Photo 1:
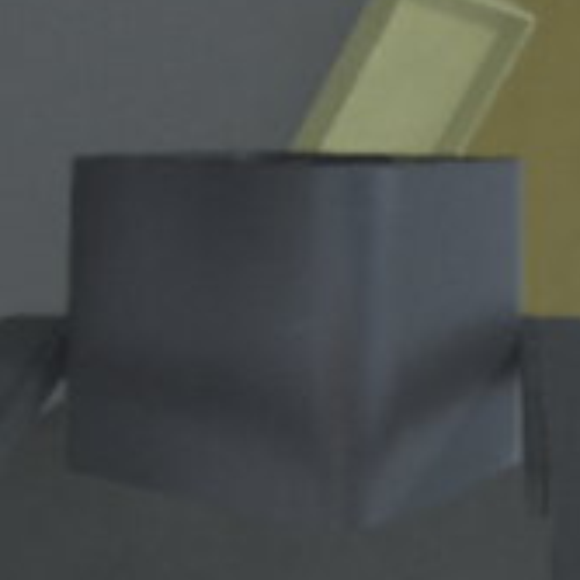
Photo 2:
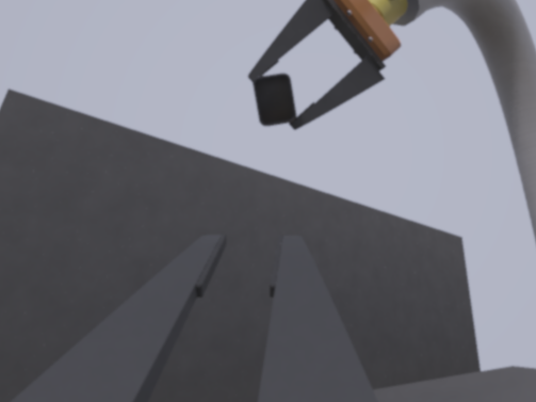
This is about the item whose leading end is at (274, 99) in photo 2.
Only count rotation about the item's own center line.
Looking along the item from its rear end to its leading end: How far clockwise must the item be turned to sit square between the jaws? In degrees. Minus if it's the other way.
32

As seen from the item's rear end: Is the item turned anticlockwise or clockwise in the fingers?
Anticlockwise

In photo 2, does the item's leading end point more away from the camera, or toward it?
Toward

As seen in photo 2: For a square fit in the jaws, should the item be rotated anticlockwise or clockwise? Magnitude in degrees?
Anticlockwise, 32°

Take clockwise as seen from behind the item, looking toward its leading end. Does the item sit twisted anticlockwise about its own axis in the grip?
Yes
